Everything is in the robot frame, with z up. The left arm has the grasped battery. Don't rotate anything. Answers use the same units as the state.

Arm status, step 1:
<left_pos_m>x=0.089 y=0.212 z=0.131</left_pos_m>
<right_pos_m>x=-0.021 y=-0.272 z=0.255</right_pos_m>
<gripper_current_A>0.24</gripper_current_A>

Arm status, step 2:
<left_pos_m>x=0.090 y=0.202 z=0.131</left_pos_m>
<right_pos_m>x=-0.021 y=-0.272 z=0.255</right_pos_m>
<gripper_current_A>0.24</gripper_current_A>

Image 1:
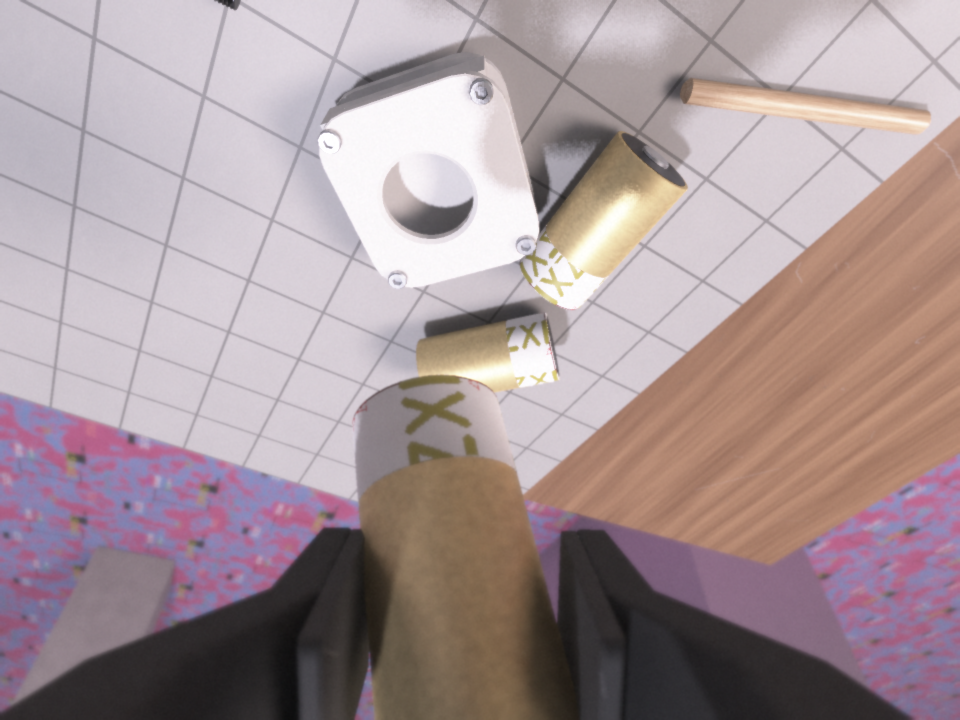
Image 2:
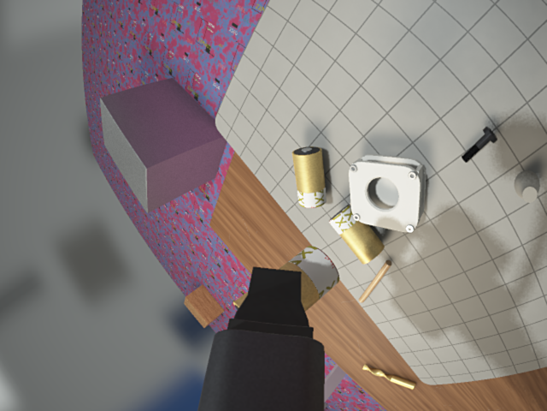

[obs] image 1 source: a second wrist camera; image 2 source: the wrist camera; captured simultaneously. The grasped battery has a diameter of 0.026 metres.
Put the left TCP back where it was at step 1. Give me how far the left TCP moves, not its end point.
x=-0.001 y=0.010 z=0.000
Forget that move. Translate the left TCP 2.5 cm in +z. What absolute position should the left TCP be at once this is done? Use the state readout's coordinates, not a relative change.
x=0.090 y=0.202 z=0.156
